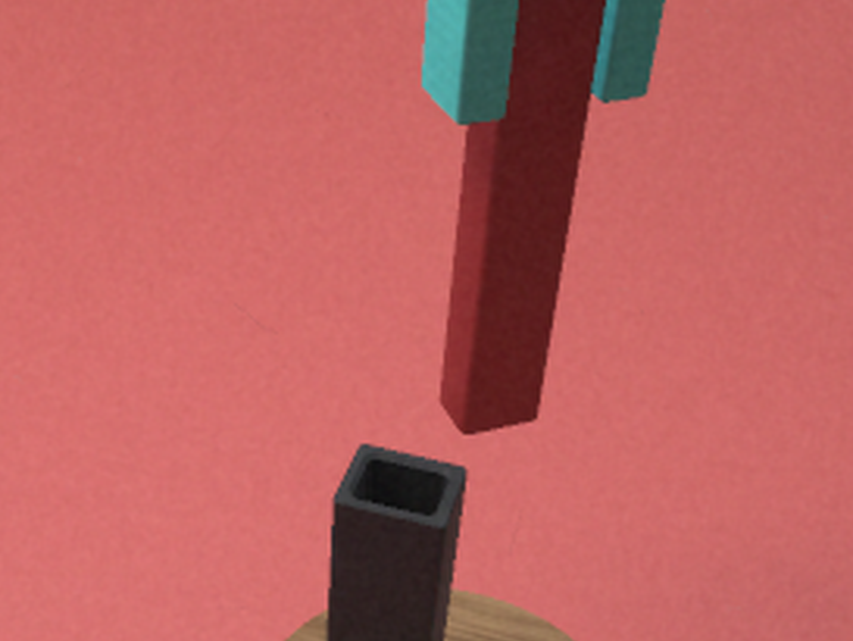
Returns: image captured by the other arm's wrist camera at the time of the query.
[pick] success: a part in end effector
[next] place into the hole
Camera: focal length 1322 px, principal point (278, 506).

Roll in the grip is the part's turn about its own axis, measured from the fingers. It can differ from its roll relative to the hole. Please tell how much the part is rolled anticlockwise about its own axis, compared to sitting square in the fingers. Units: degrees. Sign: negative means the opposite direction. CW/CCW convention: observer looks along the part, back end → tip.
0
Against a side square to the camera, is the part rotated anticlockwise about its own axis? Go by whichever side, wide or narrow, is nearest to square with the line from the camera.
yes
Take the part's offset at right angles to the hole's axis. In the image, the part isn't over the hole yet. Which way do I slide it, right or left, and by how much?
Left, 14.4 mm
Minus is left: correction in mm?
-14.4 mm
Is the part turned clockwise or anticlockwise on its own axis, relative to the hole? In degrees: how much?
38° anticlockwise
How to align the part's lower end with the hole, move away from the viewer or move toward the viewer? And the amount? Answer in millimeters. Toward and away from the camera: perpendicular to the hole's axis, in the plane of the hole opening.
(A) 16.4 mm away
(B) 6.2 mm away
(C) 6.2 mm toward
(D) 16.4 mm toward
C
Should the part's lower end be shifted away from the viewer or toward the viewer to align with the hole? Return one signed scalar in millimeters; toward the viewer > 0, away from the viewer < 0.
6.2
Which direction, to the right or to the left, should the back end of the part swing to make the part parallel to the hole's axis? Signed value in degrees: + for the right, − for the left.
1
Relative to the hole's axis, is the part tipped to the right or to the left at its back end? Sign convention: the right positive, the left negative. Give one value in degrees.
-1
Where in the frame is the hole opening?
(401, 483)
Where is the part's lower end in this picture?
(487, 411)
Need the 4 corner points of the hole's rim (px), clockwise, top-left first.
(370, 453), (451, 472), (434, 514), (351, 494)
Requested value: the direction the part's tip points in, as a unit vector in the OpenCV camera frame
[0.00, 0.74, 0.67]
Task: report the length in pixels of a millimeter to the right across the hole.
5.2
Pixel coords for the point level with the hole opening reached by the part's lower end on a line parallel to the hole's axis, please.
(478, 471)
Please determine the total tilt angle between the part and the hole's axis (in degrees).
1
